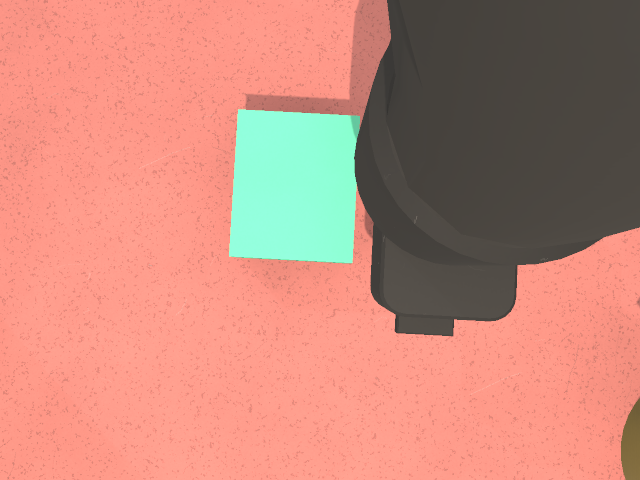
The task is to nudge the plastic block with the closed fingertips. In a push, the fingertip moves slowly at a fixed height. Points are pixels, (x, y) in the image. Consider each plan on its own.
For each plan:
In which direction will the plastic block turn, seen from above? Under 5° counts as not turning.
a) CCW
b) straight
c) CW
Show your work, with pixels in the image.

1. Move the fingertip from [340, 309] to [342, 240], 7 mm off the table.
Center of mass: [296, 190]
Looking along the push, its line passes 19 mm right of the center of mass.
Pushing on the right turns it counterclockwise.
Answer: a

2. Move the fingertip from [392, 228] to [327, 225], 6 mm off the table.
Center of mass: [296, 190]
Looking along the push, its line passes 12 mm left of the center of mass.
Pushing on the left turns it clockwise.
Answer: c
